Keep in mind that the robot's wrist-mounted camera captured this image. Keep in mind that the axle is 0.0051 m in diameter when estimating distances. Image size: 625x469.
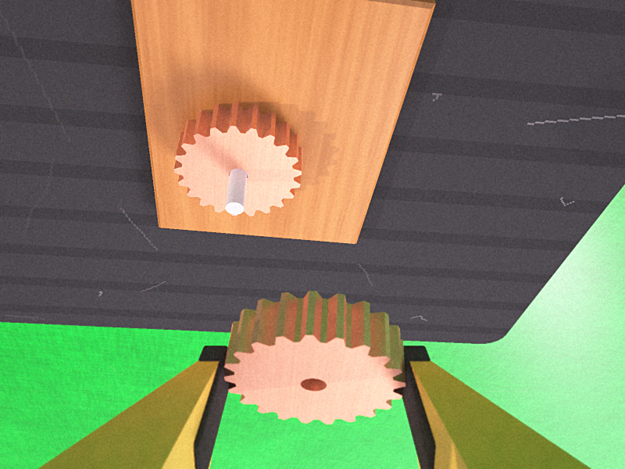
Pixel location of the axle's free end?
(234, 208)
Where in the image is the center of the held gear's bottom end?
(316, 342)
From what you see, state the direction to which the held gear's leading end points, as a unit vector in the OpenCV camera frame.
[0.06, -0.73, 0.68]
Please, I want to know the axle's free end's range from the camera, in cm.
15.5 cm
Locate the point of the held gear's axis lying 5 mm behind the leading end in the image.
(314, 363)
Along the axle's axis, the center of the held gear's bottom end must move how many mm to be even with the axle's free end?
45 mm
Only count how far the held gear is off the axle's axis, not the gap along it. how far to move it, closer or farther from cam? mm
farther, 10 mm
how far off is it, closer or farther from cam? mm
closer, 10 mm
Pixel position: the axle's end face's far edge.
(234, 214)
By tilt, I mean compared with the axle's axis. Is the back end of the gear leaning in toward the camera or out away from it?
toward
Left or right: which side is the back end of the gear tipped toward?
Left
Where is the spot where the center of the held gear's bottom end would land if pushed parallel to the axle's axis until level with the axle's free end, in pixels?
(314, 189)
